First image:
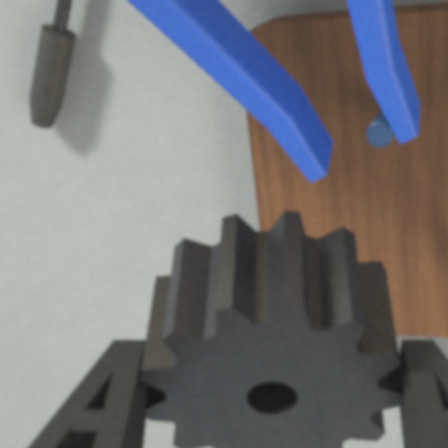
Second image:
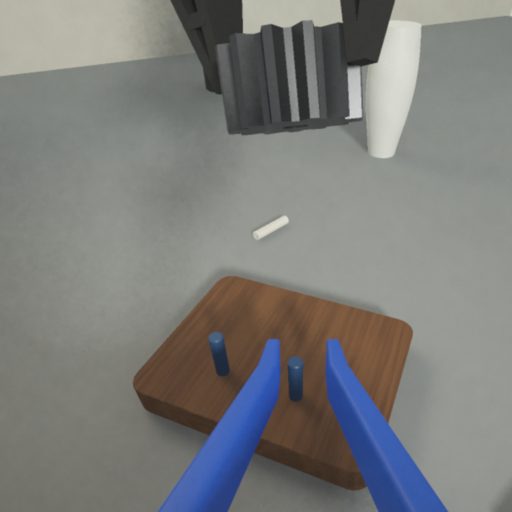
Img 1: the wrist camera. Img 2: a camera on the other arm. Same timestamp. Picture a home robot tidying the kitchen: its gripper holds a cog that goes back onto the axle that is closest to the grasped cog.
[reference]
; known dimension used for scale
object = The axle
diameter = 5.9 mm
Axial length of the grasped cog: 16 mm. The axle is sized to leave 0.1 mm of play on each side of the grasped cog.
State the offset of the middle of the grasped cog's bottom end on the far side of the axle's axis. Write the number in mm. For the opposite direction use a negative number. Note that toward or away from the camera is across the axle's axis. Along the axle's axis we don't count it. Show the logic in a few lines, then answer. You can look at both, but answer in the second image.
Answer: The second image: leading end at (295,126), axle at (295,361)
The first image: leading end at (272,305), axle at (378,135)
Let g be the gap along the axis, d the offset away from the second image's camera, and s the offset to the right in the second image
s ≈ 0.7 mm
In the second image it looks 54.0 mm out along the axis: 0.64 g + 0.77 d = 54.0
In the first image it looks 0.7 mm across the axis (right is positive): 0.86 d - 0.51 s = 0.7
Solving: g = 82.9 mm, d = 1.2 mm
Answer: 1.2

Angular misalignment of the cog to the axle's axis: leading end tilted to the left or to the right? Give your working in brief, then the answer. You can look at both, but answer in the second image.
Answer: Leading end at (295,126)
10 mm back along its center line: (290,77)
If it were straight, that would be at (294,77)
The difference has a component of 4.2 px to the left
At about 4.59 px/mm, that's 4.2 / 4.59 = 0.9 mm
Its tail end leans asin(0.9 / 10) = 5° that way, so its leading end points to the right
Answer: right

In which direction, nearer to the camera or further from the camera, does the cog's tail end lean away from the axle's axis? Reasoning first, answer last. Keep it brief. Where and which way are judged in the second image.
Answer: If it were straight, the cog would be seen about 72° from end-on
It's seen about 95° from end-on
Its tail end leans 95 - 72 = 23° further from the camera, so its leading end points nearer to the camera
Answer: further

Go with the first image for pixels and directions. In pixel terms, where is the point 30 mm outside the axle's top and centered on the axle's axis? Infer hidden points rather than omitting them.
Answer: (351,175)

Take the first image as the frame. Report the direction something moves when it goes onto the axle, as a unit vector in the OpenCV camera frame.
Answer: [0.28, -0.45, 0.85]

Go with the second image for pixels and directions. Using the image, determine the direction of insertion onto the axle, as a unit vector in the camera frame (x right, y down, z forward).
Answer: [0.00, 0.72, 0.70]

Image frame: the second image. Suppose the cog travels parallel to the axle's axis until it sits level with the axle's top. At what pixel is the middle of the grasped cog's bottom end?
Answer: (297,358)

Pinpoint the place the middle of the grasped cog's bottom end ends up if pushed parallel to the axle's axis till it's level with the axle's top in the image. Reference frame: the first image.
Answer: (378,141)

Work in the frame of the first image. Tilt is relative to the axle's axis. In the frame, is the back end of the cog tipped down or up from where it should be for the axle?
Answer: down

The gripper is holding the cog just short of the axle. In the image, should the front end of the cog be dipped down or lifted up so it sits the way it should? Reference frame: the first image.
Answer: down

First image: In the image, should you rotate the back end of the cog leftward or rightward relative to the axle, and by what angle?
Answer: Leftward, 16°
